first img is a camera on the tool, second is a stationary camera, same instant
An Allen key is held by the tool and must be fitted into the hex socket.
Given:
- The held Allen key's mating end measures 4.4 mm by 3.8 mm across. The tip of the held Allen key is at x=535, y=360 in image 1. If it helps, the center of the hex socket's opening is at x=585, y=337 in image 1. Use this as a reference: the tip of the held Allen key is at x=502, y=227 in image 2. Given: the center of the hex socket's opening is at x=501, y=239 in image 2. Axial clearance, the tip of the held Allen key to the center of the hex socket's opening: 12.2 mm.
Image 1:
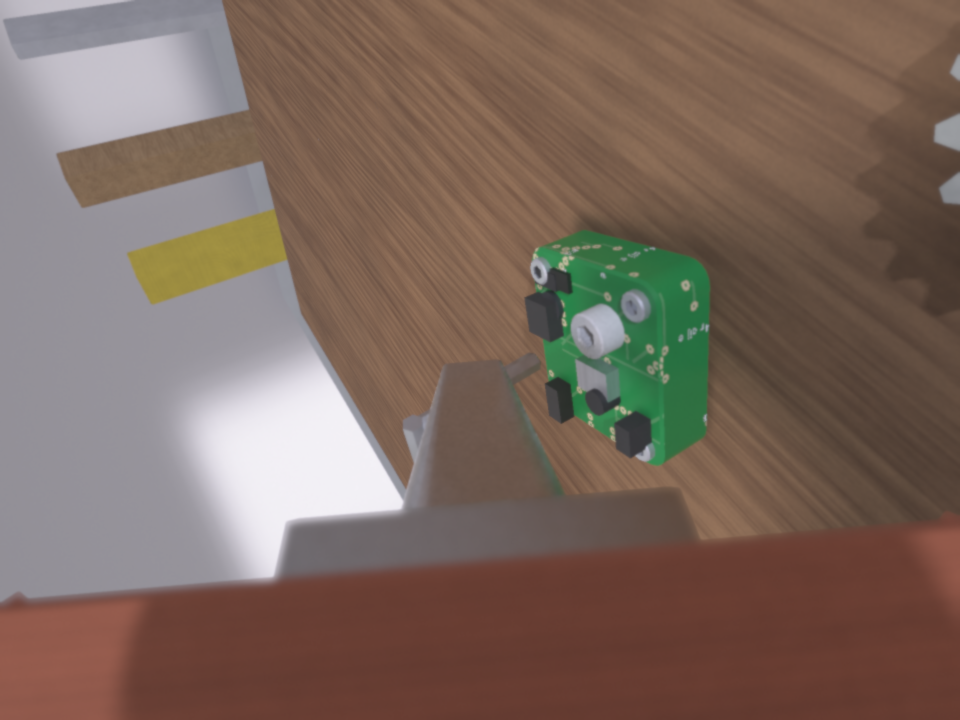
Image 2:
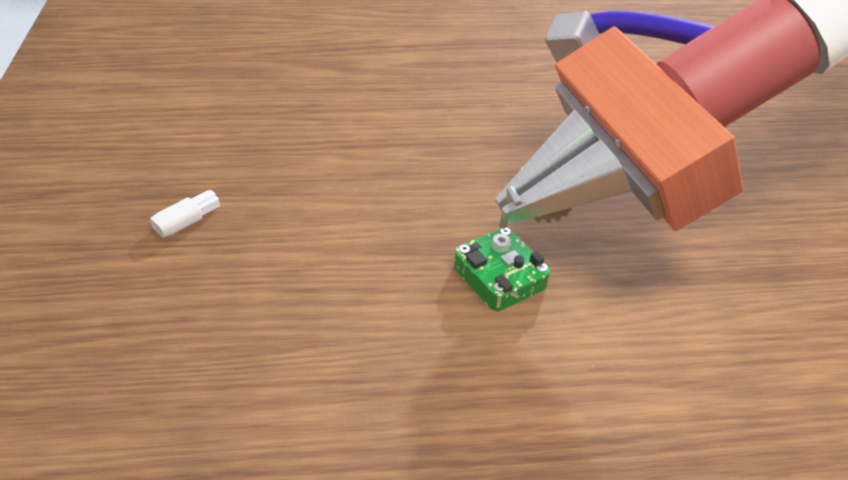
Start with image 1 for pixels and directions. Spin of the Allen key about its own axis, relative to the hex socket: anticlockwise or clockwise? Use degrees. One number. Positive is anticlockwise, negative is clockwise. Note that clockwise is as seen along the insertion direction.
-13
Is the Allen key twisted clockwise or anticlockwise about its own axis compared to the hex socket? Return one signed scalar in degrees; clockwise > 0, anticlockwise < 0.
13
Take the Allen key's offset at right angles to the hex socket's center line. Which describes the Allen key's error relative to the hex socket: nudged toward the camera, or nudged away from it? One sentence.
It's nudged away from the camera.
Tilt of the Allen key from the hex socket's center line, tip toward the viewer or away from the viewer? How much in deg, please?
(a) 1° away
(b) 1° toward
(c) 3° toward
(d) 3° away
c
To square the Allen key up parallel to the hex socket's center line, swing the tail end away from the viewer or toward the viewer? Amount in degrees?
3° toward
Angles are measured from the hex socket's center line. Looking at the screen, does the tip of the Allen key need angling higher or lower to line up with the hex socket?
Lower
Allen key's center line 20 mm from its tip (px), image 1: x=458, y=405
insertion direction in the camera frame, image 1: [0.84, -0.39, 0.38]
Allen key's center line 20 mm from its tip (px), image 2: x=508, y=203
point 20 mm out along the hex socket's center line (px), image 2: x=505, y=215
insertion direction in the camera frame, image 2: [-0.04, 0.71, 0.70]
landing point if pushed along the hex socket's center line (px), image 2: x=500, y=241
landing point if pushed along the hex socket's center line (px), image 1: x=579, y=338
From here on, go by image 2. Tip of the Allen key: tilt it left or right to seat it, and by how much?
Right by 3°
